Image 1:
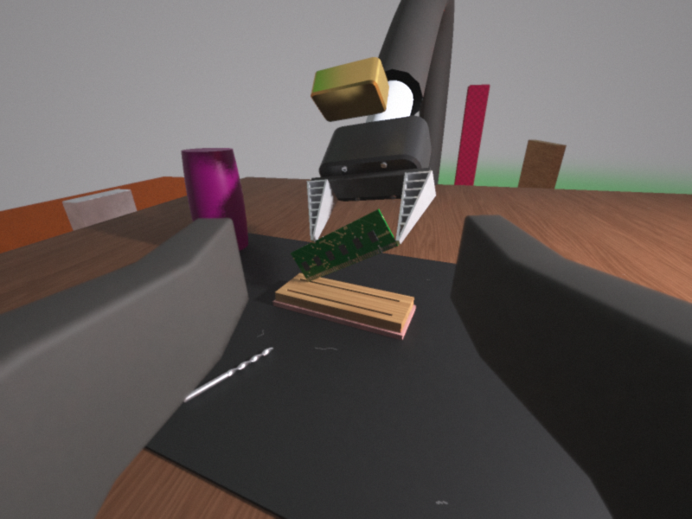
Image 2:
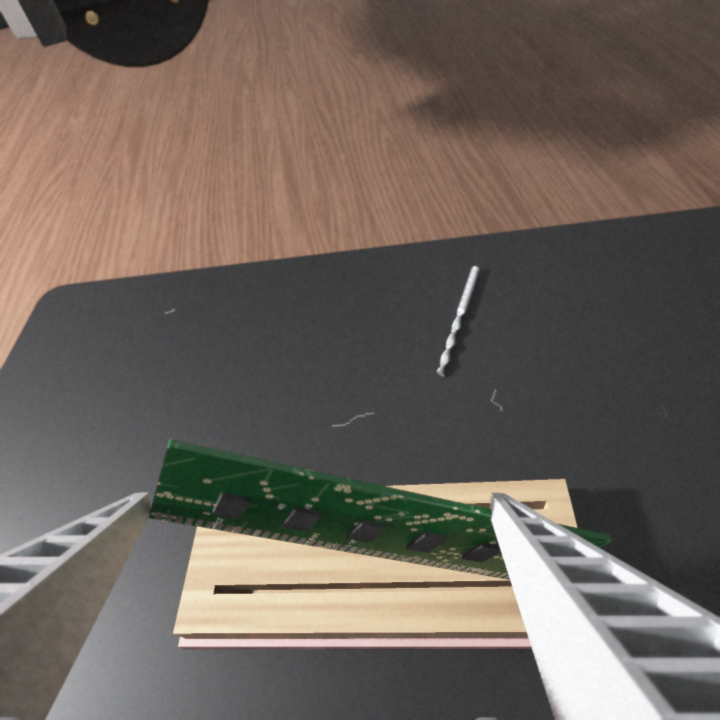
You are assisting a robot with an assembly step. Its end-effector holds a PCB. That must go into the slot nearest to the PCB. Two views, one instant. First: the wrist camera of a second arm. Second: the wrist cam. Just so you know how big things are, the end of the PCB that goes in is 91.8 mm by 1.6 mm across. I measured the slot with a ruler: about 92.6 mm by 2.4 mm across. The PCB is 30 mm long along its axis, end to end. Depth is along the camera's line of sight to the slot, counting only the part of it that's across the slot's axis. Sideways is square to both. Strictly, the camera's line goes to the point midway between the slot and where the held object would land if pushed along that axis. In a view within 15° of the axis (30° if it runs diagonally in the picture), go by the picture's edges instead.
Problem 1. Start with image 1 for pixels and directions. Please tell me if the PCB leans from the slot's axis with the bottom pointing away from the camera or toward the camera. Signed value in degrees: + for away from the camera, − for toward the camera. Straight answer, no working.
-11
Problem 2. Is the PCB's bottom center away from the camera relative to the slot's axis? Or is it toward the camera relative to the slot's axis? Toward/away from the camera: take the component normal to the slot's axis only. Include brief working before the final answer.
Image 1: bottom at (348, 265), slot at (346, 289)
Image 2: bottom at (357, 550), slot at (382, 587)
Let g be the gap along the axis, d the offset away from image 1's camera, and s the offset to the right in image 1
s ≈ 2.2 mm
In image 1 it looks 19.1 mm out along the axis: 0.87 g + 0.5 d = 19.1
In image 2 it looks 9.0 mm out along the axis: 0.26 g - 0.96 d - 0.04 s = 9.0
Solving: g = 23.7 mm, d = -3.0 mm
Answer: Toward
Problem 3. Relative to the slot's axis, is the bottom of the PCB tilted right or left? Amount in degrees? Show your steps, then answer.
Bottom at (348, 265)
30 mm back along its center line: (330, 233)
If it were straight, that would be at (348, 230)
The difference has a component of 18.9 px left
At about 1.29 px/mm, that's 18.9 / 1.29 = 14.7 mm
Its back end leans asin(14.7 / 30) = 29° that way, so its bottom points right
Answer: Right, 29 degrees
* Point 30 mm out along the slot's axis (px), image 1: (346, 257)
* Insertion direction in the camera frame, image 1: [0.00, 0.91, 0.41]
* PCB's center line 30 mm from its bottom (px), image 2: (420, 497)
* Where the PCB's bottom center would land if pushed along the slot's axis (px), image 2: (370, 579)
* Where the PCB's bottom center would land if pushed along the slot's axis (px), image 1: (348, 291)
